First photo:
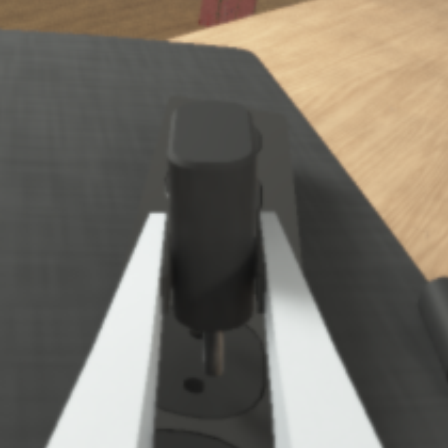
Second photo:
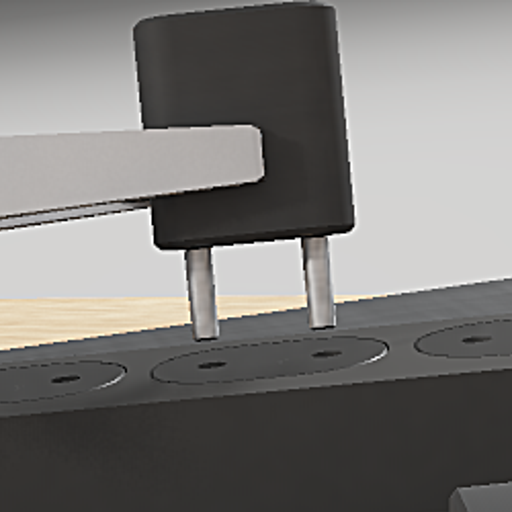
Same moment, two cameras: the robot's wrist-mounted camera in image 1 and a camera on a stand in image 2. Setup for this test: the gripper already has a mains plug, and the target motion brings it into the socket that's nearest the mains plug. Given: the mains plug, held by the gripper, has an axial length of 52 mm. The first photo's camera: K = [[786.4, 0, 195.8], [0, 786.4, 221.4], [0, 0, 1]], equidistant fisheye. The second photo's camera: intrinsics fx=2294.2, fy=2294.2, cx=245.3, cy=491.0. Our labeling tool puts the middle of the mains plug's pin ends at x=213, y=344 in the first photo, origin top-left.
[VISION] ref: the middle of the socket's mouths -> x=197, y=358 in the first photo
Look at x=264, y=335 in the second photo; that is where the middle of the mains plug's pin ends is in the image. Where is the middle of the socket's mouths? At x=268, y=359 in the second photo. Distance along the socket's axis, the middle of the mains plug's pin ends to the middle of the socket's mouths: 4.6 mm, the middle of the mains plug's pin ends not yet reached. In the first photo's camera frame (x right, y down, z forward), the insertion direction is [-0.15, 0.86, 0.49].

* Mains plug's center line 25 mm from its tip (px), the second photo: x=249, y=180
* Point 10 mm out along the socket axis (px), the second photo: x=262, y=299

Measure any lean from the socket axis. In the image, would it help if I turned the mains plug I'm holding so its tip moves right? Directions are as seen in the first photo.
No

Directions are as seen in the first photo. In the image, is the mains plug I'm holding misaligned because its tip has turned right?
Yes
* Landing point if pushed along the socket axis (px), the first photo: x=210, y=360
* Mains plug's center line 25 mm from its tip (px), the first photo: x=212, y=248
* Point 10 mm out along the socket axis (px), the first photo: x=204, y=323
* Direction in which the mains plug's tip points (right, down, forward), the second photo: [0.10, 0.99, 0.07]
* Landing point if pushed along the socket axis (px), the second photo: x=267, y=363

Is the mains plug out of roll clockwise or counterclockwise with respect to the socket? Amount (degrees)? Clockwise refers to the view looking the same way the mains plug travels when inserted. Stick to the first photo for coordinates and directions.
3° counterclockwise
